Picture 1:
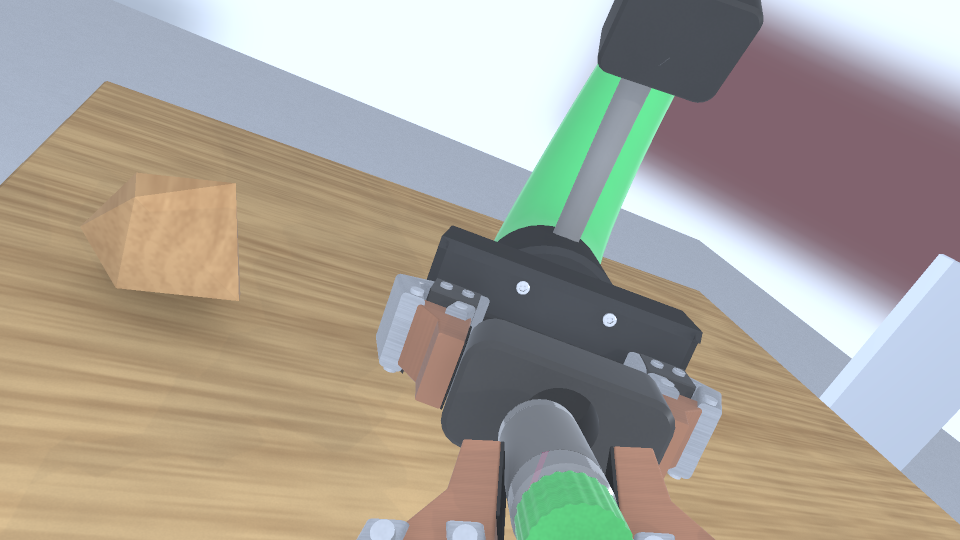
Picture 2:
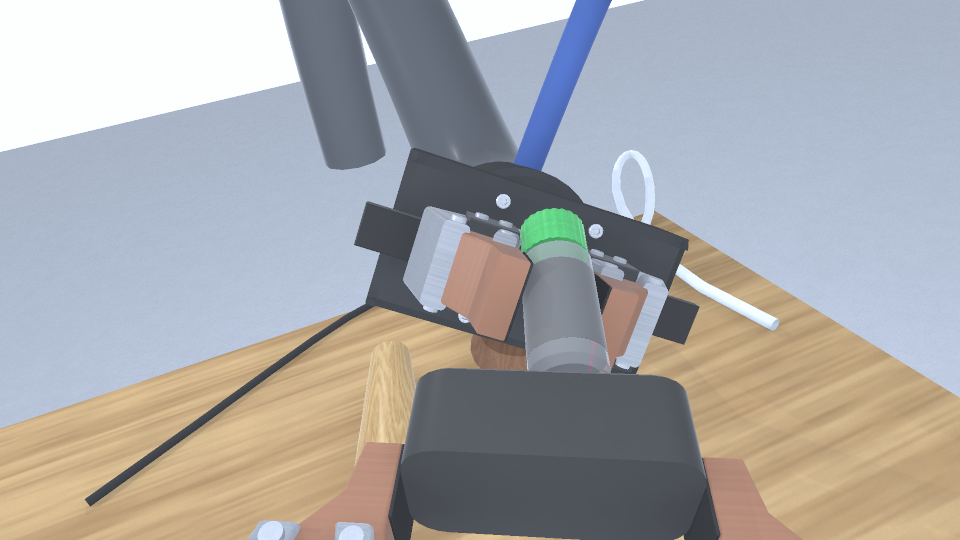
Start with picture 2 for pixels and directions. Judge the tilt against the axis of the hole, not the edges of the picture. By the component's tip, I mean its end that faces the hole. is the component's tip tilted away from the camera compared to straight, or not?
yes
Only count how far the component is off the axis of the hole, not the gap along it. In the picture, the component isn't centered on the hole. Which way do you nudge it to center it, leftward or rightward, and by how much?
Leftward, 5.9 mm
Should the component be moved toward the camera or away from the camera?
toward the camera
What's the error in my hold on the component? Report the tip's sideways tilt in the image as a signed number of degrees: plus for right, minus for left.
4°
